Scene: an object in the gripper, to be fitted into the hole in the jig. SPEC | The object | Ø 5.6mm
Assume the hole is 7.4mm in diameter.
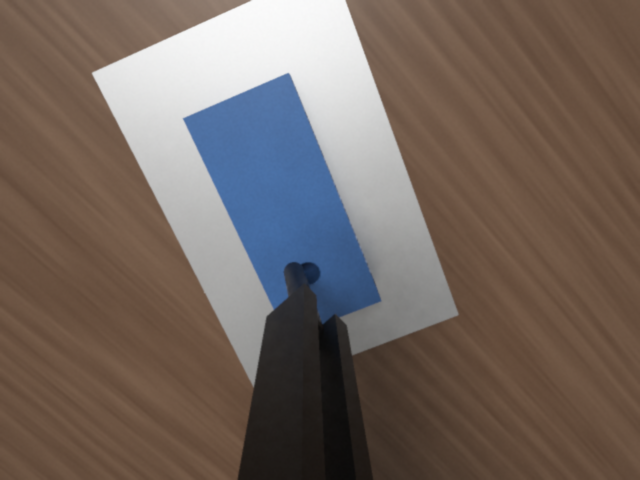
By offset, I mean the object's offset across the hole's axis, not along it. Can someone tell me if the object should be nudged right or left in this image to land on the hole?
It should be nudged right.
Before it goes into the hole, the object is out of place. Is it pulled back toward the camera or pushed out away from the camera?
Pulled back
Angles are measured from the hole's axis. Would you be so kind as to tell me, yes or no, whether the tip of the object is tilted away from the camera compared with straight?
Yes
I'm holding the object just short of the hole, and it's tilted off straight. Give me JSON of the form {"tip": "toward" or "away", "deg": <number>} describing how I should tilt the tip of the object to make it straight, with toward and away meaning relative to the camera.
{"tip": "toward", "deg": 4}
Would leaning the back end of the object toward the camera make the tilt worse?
Yes
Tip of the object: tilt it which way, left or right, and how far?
5° to the right
